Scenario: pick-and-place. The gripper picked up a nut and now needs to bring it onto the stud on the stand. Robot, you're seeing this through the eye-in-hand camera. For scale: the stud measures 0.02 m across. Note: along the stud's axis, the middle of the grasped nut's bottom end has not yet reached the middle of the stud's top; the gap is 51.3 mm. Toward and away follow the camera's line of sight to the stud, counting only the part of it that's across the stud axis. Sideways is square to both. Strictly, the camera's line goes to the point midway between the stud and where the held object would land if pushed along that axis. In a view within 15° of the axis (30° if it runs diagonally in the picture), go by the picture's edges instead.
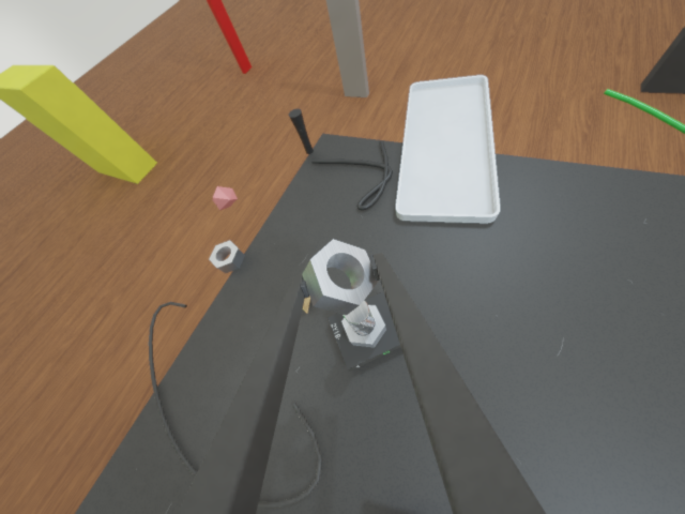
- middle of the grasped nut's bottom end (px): [334, 283]
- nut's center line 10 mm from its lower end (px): [340, 276]
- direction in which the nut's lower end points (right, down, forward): [-0.36, 0.48, 0.80]
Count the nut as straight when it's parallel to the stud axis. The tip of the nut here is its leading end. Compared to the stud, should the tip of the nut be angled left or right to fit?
Right.
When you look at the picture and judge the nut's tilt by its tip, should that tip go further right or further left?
The tip should go further right.
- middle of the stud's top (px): [355, 310]
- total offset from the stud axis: 3.6 mm
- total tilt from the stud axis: 33°
